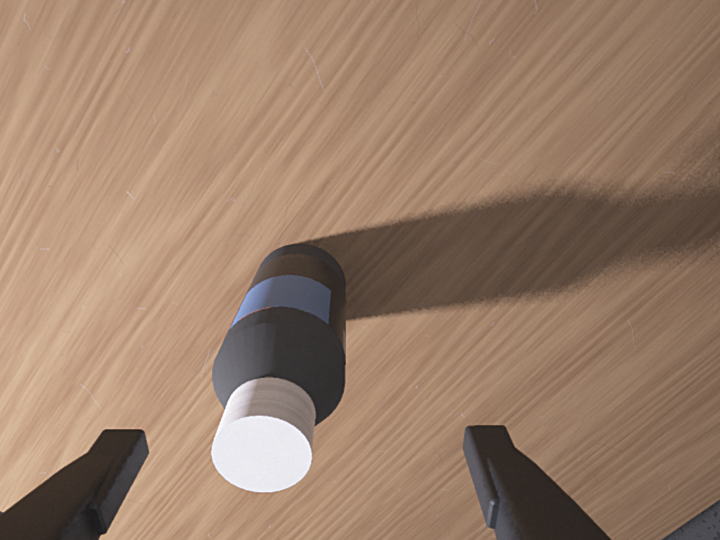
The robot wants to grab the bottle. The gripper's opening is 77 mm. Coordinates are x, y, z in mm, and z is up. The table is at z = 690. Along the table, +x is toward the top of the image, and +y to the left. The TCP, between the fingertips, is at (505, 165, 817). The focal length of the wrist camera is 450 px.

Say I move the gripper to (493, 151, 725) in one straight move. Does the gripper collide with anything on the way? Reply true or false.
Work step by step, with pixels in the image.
Path of the gripper's tip: (307, 439) to (356, 309)
Height above the table: 127 mm to 35 mm
After 42 mm, a finger hits the bottle at (220, 373).
Answer: true

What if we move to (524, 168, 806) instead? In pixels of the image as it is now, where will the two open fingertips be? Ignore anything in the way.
(141, 349) and (449, 347)

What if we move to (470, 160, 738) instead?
(247, 370) and (424, 369)

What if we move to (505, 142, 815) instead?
(245, 433) and (552, 429)

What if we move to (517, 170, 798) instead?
(150, 356) and (432, 355)

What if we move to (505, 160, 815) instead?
(169, 435) and (479, 432)

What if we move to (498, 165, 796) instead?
(182, 408) and (444, 405)
